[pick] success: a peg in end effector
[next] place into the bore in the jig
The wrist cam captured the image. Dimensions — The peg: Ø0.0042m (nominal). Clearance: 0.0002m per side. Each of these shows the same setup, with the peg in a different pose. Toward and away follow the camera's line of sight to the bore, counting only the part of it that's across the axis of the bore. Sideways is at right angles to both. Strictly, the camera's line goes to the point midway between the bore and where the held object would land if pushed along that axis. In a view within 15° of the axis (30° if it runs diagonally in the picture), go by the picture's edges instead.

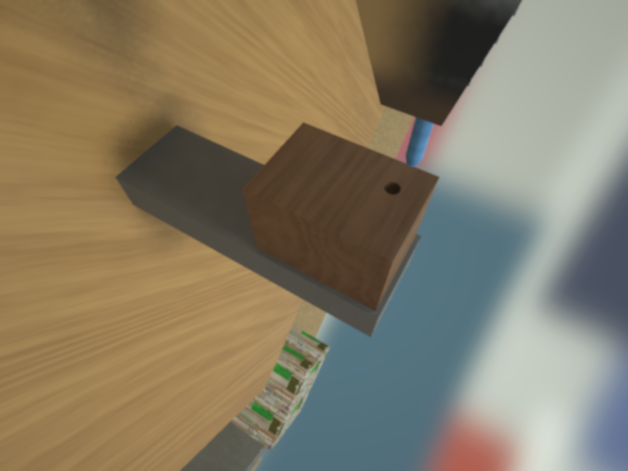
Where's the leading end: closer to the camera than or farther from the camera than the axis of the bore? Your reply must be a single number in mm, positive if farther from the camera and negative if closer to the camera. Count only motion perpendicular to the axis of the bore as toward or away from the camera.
-0.8

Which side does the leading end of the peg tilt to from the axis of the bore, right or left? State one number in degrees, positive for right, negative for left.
0

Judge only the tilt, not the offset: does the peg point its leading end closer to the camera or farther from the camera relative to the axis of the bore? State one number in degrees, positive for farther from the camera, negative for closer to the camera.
1

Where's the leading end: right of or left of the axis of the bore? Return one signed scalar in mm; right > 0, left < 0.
3.1

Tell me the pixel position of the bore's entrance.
[392, 188]

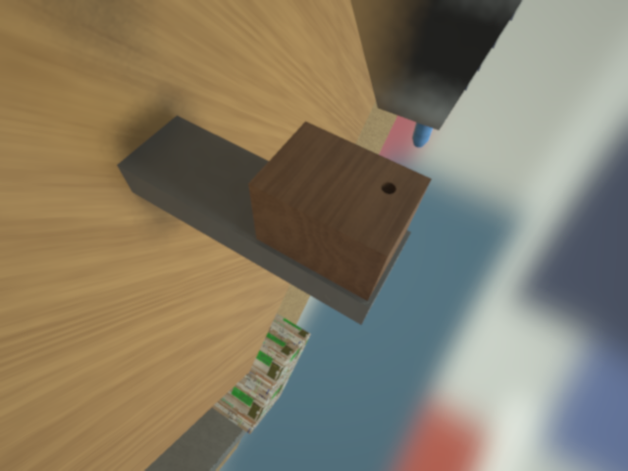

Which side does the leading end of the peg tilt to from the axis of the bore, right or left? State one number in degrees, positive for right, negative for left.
3

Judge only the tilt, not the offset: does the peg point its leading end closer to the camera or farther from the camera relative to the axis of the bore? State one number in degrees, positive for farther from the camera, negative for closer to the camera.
17

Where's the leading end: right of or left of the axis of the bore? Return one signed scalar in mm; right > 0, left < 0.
3.5

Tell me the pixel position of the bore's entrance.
[388, 188]

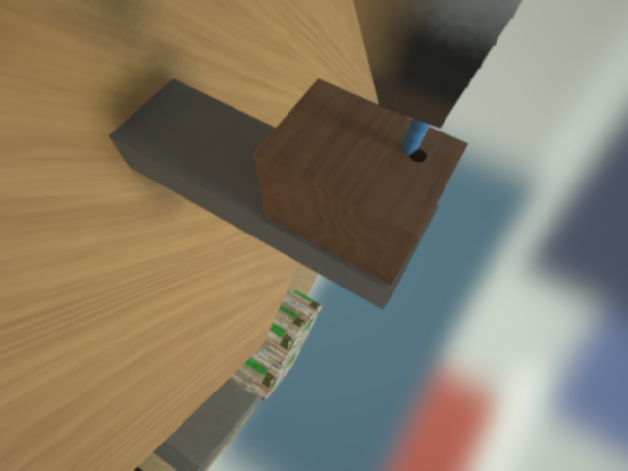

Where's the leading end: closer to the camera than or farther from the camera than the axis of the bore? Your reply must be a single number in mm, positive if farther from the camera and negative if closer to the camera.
0.4

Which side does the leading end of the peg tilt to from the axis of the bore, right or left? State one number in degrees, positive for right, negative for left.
-4

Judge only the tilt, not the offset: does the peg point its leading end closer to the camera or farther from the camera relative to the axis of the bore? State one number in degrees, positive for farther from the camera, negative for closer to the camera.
5

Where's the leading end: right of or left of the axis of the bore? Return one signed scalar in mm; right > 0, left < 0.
-2.9

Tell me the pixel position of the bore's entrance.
[417, 155]

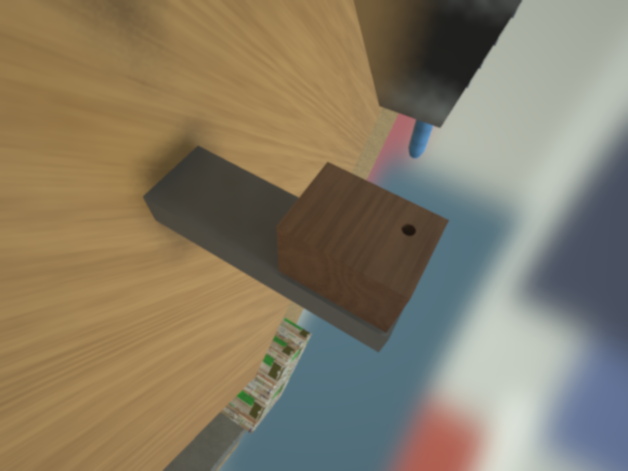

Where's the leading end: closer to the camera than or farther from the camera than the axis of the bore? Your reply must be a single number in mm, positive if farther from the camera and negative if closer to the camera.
0.7

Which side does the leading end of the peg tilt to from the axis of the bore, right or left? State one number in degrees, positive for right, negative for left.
3

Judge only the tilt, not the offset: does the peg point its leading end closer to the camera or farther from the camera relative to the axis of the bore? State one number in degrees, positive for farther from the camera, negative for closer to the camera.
8

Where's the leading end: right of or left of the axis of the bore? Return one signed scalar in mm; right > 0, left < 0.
-7.1

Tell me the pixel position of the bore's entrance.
[408, 229]

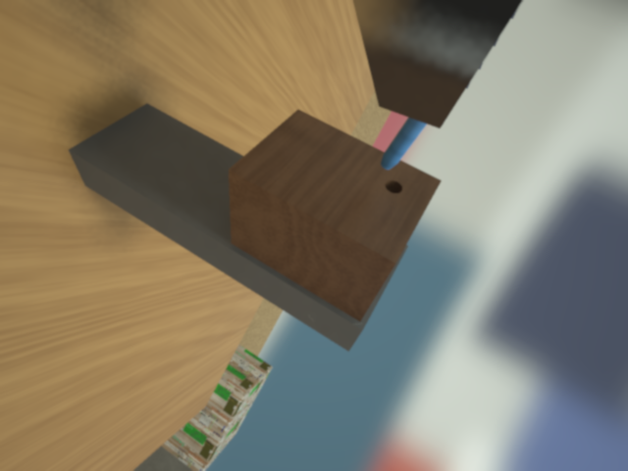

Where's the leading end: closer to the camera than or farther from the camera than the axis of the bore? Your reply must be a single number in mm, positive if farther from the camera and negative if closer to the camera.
0.2

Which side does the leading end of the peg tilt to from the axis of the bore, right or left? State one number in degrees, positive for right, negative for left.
-11

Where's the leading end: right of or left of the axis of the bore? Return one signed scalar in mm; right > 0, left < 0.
-4.0

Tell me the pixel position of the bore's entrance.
[393, 186]

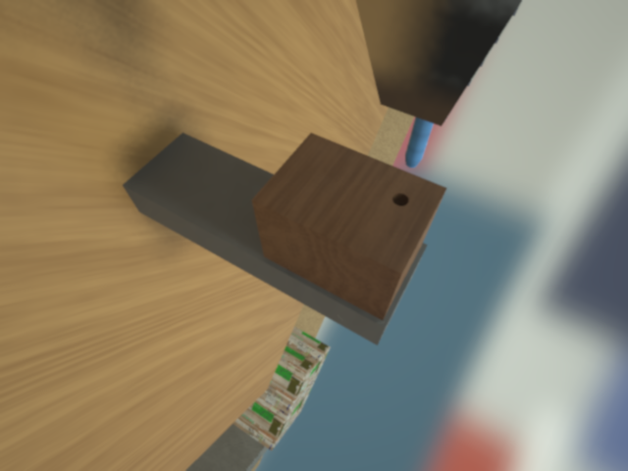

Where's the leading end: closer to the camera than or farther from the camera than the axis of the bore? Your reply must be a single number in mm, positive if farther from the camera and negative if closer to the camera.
0.0

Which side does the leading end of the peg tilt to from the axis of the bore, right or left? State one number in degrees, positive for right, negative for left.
0

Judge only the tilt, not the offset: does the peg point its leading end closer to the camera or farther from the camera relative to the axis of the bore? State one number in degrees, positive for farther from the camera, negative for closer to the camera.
0

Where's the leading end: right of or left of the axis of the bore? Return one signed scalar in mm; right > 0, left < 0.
0.0

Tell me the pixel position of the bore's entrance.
[400, 199]

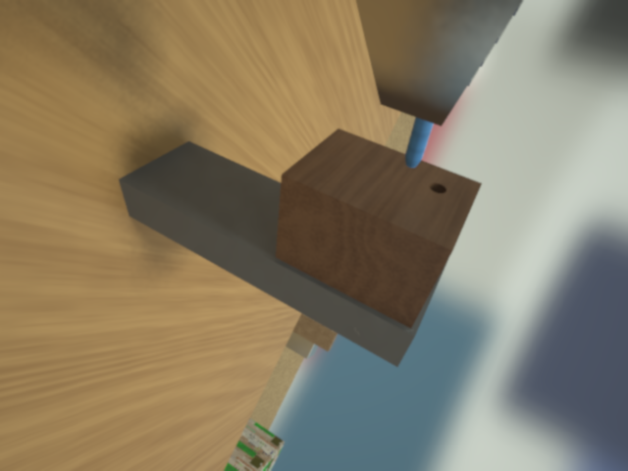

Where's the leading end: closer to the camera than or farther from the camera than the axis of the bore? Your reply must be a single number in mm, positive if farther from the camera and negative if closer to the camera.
-5.0

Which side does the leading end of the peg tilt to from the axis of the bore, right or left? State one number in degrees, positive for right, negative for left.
1

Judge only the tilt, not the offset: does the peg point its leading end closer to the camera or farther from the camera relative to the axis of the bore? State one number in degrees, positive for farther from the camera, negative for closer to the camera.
14

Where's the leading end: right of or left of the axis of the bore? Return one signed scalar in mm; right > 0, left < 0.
-8.5

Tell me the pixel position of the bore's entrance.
[437, 188]
